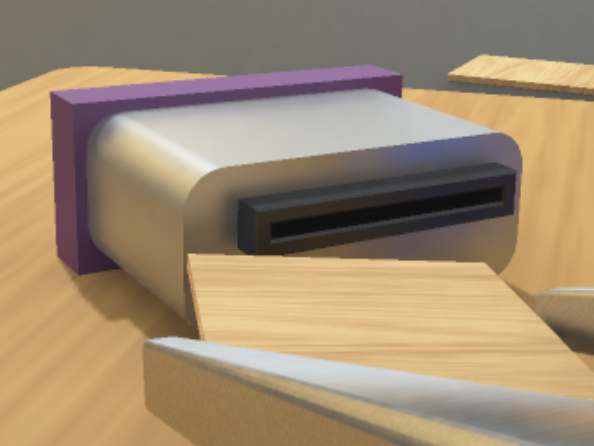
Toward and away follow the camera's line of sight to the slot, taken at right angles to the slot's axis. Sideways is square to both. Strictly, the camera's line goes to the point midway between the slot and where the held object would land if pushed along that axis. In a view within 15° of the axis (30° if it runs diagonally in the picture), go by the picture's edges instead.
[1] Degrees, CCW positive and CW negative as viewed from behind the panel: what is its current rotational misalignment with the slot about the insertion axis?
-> -4°
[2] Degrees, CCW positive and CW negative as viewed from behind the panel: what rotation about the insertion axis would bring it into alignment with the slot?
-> 4°
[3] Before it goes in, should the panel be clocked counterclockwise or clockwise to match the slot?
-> counterclockwise
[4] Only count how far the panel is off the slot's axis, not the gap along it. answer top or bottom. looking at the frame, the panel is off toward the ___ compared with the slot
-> bottom
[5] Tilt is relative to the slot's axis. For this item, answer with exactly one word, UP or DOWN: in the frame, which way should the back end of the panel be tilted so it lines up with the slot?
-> UP
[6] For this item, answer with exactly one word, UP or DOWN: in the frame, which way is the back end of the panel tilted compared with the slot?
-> DOWN
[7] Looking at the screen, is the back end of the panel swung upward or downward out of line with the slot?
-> downward
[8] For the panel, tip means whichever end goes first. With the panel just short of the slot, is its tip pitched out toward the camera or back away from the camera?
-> Back away from the camera
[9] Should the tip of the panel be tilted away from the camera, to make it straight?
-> No
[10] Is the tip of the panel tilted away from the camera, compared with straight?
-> Yes
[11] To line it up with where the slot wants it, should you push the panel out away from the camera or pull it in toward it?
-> Push out
